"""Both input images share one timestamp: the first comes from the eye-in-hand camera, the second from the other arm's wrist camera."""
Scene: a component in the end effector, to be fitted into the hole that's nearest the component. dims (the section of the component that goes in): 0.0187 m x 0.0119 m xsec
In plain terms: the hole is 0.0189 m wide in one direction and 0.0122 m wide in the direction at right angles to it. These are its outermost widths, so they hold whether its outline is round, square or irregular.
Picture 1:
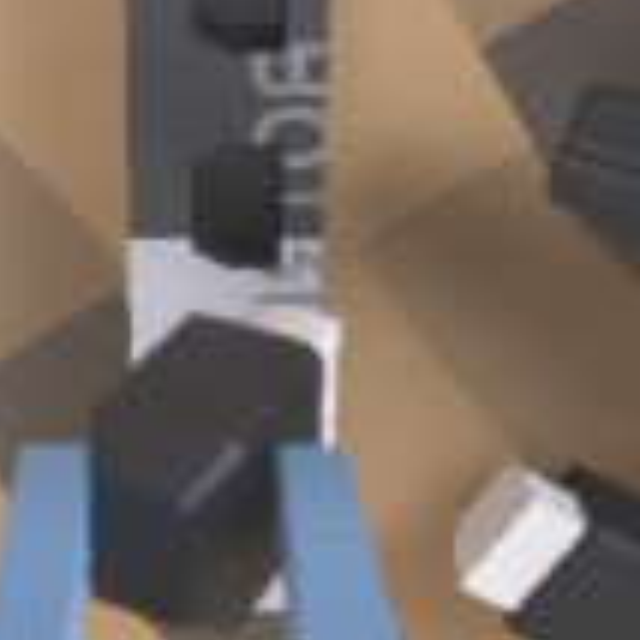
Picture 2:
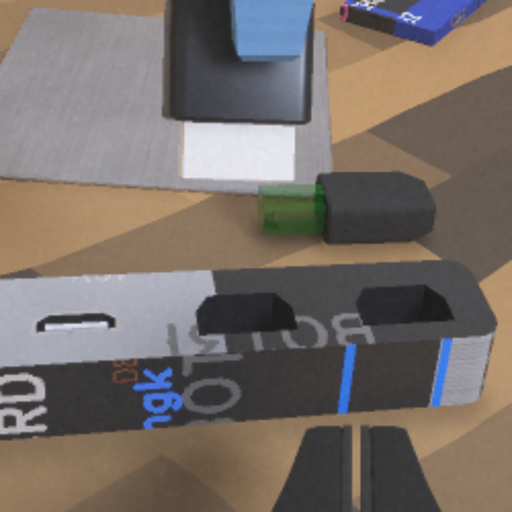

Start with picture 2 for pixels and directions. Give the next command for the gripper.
Tilt the component's back end 28.1° nearer to the camera, pivoting on its tip. Move the component 3 mm to the right and 5 mm further from the camera. Then push it straight in.
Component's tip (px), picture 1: [287, 376]
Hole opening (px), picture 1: [237, 207]
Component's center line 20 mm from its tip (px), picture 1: [210, 466]
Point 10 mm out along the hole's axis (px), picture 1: [240, 244]
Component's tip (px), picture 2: [233, 178]
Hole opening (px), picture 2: [245, 312]
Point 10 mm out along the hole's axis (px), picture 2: [247, 271]
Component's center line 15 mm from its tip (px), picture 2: [236, 91]
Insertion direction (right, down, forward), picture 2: [-0.10, 0.84, 0.53]
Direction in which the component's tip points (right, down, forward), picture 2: [-0.03, 1.00, 0.07]
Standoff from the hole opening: 33 mm
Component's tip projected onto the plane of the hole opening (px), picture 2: [225, 328]
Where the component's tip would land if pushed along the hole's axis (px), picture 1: [270, 234]

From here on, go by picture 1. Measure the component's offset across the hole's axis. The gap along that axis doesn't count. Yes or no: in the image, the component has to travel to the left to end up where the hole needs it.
Yes

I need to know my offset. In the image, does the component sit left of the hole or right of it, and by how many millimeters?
Right of it, 4 mm

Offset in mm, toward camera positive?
-5 mm
